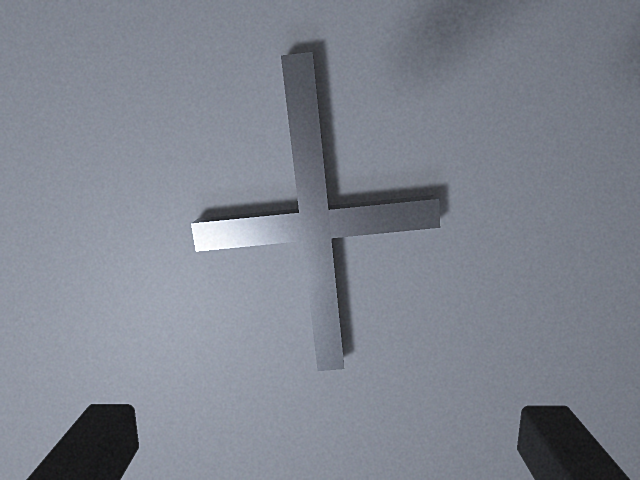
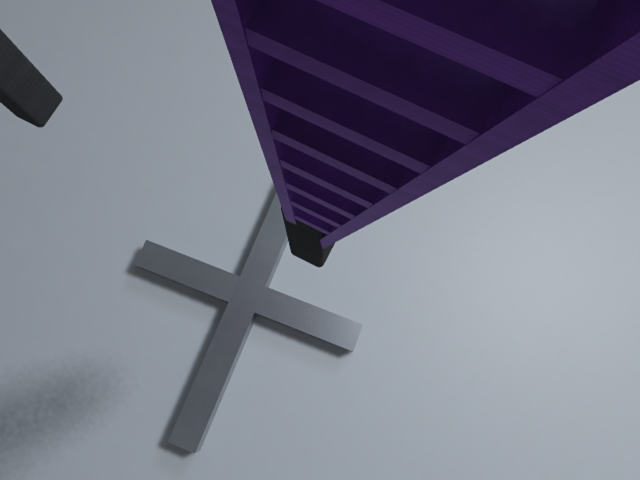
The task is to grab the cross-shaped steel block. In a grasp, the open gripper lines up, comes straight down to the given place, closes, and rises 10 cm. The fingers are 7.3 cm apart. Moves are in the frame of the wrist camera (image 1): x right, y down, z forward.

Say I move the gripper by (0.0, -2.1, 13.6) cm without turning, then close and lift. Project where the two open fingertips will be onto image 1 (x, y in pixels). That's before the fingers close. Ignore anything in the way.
(249, 269) and (397, 269)

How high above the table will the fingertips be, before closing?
1.5 cm

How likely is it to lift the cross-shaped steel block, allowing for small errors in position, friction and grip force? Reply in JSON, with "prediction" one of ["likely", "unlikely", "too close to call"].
{"prediction": "unlikely"}

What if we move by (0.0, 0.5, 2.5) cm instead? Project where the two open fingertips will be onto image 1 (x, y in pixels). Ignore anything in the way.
(178, 406) and (473, 408)

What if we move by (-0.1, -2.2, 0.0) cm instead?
(131, 311) and (511, 312)

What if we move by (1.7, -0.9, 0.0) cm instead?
(227, 379) and (608, 380)
